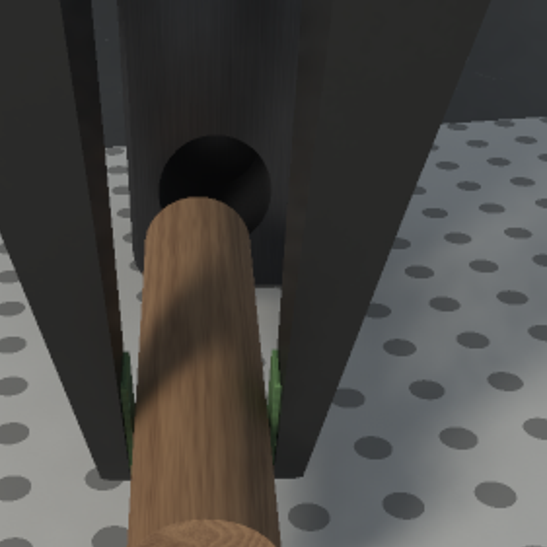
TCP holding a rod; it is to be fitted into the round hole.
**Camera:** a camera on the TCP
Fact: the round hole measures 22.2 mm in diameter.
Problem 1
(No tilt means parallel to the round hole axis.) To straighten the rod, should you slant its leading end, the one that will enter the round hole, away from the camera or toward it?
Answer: away

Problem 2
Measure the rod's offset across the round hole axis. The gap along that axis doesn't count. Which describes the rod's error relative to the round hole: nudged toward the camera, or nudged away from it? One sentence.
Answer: It's nudged away from the camera.

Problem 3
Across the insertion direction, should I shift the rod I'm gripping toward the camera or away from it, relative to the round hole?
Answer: I should shift it toward the camera.

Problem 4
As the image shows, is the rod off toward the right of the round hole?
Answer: No
